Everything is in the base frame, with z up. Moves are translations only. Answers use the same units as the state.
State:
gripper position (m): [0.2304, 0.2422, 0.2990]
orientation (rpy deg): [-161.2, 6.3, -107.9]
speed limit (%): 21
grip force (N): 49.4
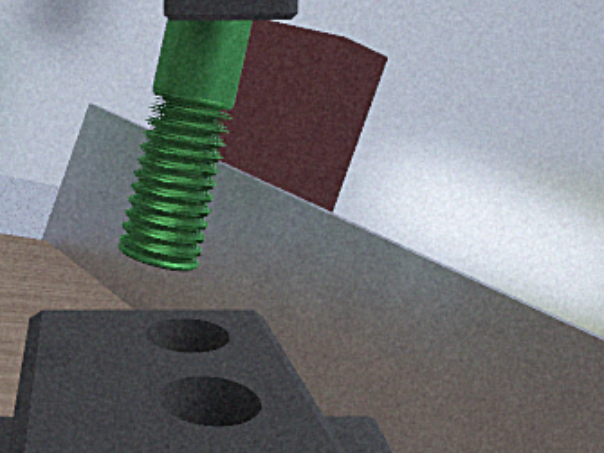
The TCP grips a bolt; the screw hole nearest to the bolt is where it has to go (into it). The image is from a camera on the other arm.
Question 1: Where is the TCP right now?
[0.2304, 0.2422, 0.2990]

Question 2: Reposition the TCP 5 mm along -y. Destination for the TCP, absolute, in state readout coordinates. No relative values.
[0.2304, 0.2372, 0.2990]
